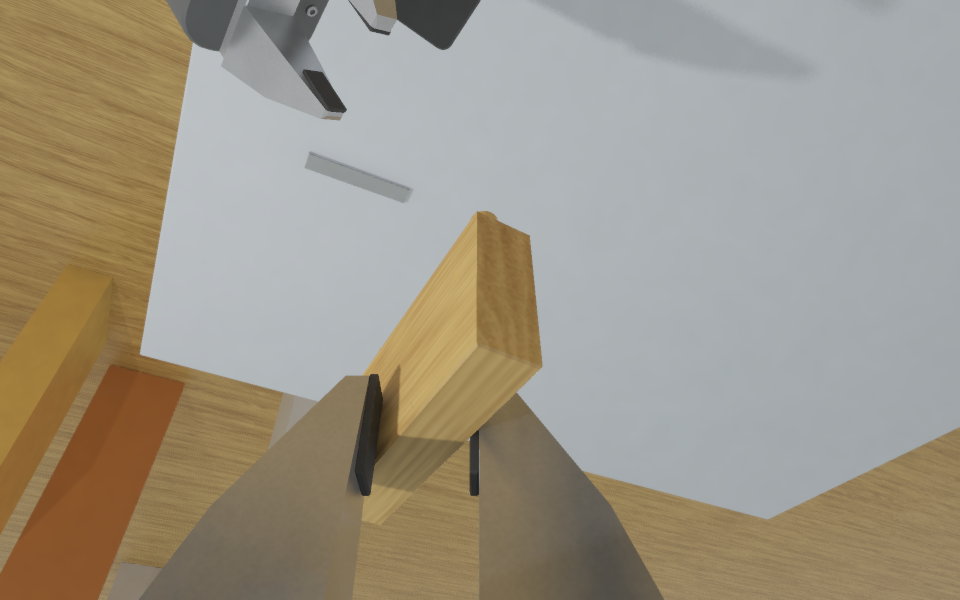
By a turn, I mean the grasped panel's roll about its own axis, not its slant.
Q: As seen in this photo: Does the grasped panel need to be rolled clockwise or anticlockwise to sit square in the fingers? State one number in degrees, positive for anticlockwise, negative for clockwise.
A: 30
